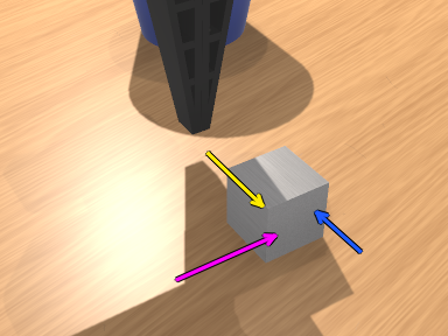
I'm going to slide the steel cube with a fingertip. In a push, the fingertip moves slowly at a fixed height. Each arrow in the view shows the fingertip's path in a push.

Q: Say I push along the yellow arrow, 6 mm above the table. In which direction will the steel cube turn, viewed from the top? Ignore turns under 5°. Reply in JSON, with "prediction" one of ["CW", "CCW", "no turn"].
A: {"prediction": "no turn"}
